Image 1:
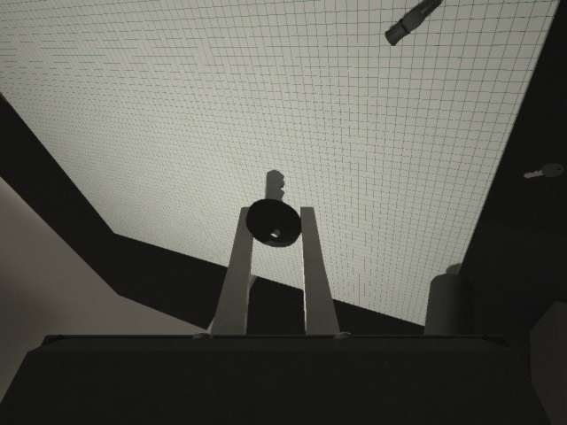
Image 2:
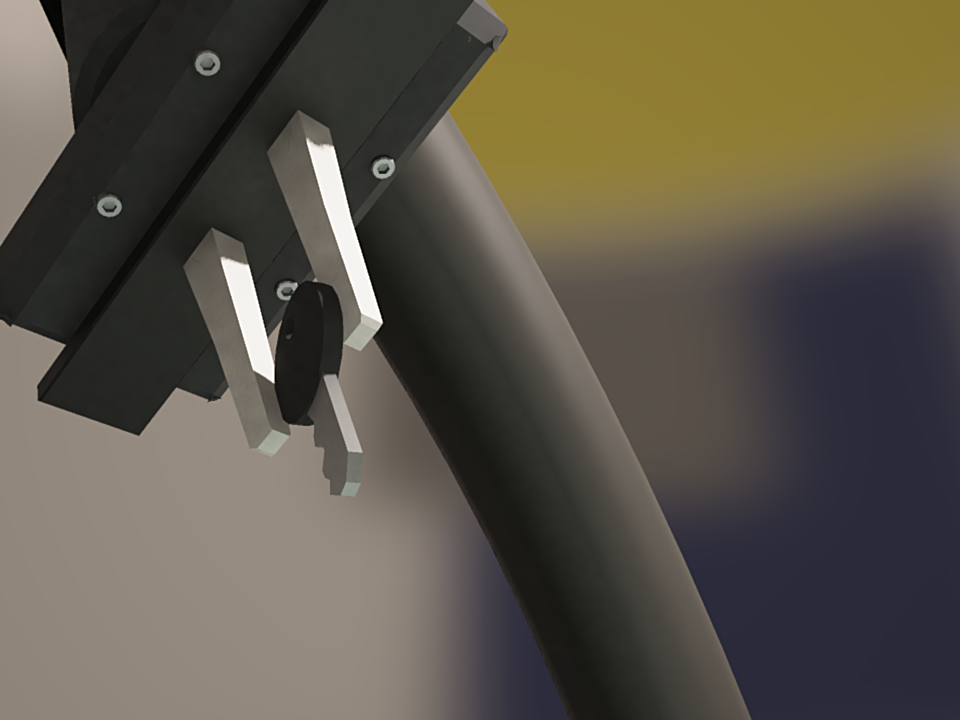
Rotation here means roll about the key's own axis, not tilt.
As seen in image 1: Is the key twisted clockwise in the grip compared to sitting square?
yes
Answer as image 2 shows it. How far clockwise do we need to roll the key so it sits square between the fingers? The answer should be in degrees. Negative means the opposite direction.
18
